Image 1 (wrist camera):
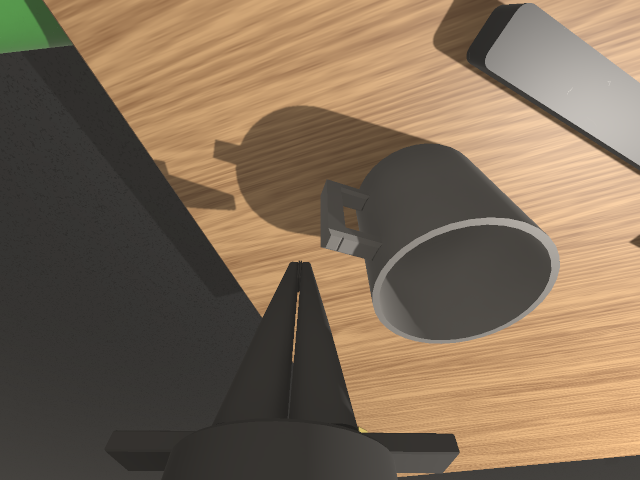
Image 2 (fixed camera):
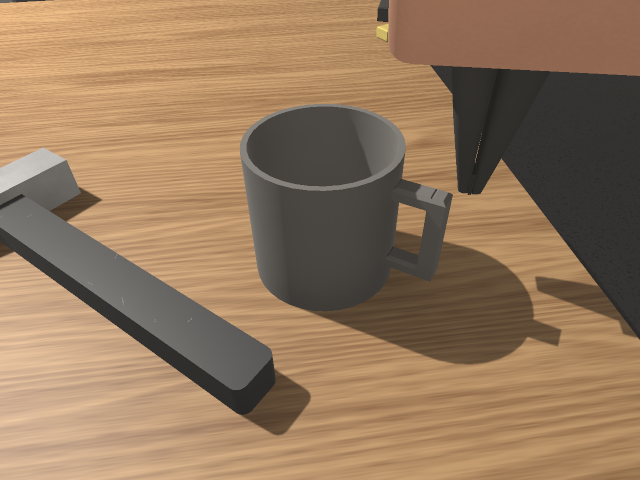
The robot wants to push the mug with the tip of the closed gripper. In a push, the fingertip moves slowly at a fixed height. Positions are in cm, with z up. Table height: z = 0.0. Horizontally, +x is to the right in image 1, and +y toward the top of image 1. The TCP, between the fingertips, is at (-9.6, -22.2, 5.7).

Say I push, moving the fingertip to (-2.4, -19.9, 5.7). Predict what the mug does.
It slides, and turns clockwise by about 15° (seen from above).

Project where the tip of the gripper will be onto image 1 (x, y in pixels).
(429, 238)
